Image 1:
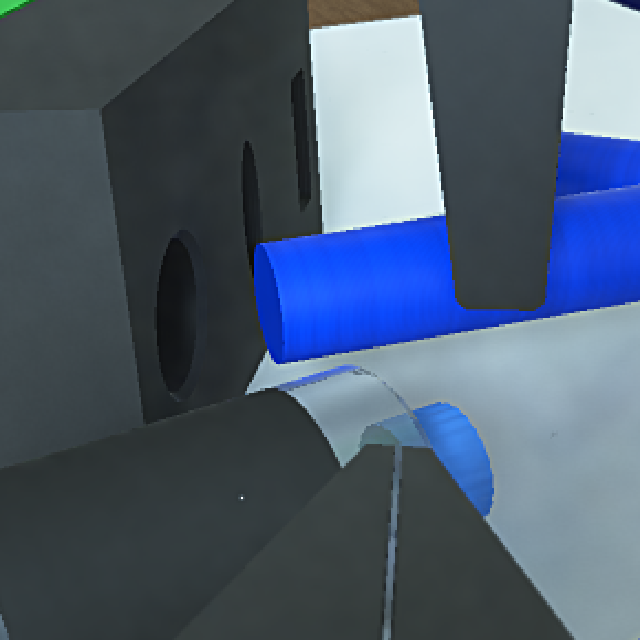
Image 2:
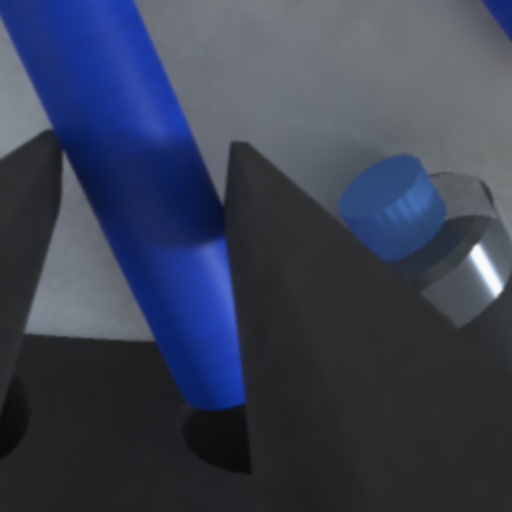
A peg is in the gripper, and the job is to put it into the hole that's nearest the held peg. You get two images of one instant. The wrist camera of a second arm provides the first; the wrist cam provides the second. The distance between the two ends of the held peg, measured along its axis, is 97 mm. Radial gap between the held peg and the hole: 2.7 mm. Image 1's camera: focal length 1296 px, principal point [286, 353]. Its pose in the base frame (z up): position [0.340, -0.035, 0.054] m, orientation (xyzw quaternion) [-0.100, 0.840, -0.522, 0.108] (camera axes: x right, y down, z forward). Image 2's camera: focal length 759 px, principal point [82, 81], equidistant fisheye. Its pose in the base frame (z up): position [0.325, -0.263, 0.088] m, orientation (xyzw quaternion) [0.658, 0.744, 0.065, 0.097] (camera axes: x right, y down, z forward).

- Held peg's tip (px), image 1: [268, 304]
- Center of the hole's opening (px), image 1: [183, 315]
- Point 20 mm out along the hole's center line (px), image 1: [296, 317]
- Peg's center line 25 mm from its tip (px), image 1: [403, 282]
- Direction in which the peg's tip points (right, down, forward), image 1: [-0.97, 0.17, -0.20]
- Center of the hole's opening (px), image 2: [247, 426]
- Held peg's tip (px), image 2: [232, 372]
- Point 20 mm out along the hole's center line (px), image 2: [262, 347]
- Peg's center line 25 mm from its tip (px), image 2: [186, 269]
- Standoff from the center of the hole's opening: 13.9 mm
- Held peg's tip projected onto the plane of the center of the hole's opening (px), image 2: [223, 426]
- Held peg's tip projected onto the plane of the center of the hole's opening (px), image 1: [191, 303]
